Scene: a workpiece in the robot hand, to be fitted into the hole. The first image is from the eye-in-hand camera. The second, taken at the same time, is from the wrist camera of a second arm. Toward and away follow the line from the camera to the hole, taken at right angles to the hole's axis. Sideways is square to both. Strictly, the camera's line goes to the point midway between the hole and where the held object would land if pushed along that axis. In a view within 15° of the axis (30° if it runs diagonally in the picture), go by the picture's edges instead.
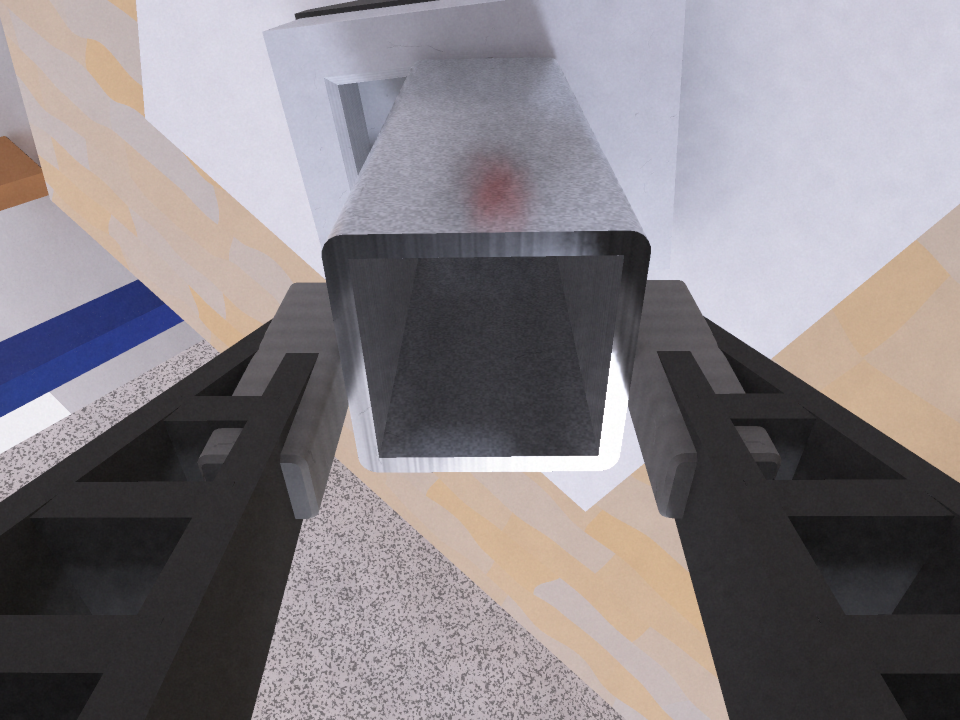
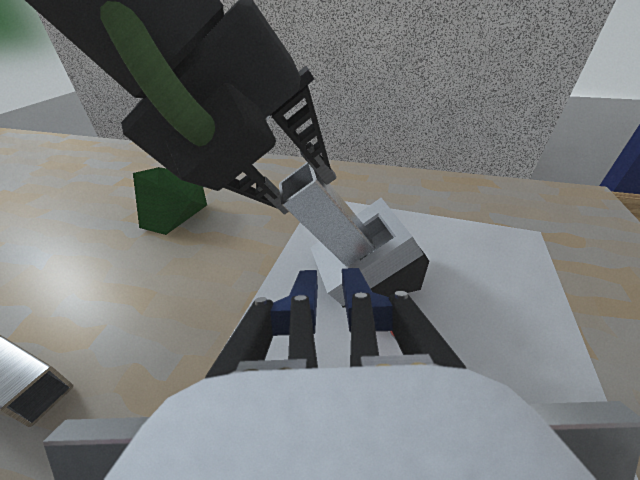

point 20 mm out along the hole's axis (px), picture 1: (409, 183)
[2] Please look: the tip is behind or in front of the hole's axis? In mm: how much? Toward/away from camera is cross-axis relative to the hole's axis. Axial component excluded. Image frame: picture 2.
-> 1.4 mm in front
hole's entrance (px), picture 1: (421, 154)
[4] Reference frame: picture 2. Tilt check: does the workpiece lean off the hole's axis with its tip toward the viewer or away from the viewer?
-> toward
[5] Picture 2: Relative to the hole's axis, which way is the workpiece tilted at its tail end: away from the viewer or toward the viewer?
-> away
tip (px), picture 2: (356, 246)
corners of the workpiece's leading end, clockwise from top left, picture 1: (410, 59), (560, 57), (552, 201), (421, 203)
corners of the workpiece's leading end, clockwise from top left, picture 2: (338, 243), (365, 226), (376, 249), (345, 267)
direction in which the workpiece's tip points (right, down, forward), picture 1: [0.01, -0.58, 0.81]
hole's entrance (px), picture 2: (369, 235)
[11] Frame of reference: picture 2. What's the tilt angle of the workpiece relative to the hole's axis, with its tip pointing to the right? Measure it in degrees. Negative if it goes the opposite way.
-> 1
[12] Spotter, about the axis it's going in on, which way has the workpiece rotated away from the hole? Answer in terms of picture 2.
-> Clockwise
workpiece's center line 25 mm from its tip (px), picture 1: (486, 174)
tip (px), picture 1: (486, 135)
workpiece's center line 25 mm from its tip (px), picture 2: (341, 230)
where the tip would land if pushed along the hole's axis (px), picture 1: (486, 133)
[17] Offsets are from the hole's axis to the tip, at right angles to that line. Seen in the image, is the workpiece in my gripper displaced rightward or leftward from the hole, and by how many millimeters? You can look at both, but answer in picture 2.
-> Leftward, 15.0 mm
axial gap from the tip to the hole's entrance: 1.7 mm
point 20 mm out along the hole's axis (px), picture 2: (359, 222)
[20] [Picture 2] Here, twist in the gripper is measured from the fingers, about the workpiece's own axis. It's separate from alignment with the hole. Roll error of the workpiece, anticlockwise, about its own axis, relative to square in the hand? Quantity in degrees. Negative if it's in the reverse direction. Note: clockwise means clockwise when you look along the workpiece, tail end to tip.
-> 0
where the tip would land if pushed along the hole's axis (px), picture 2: (357, 247)
